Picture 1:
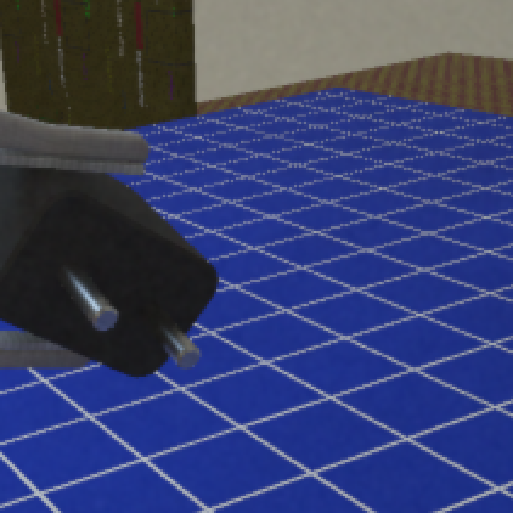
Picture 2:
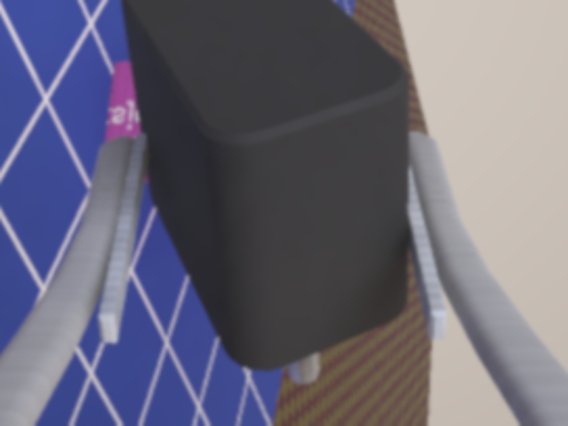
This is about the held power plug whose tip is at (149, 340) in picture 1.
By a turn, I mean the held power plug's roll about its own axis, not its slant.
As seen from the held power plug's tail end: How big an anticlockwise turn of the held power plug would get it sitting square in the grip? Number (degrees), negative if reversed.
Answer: -23

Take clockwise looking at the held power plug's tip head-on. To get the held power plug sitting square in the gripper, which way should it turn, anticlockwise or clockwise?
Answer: anticlockwise

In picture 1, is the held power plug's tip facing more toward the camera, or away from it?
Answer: toward

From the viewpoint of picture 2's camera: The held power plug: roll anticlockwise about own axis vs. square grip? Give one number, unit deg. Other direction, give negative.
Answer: 23
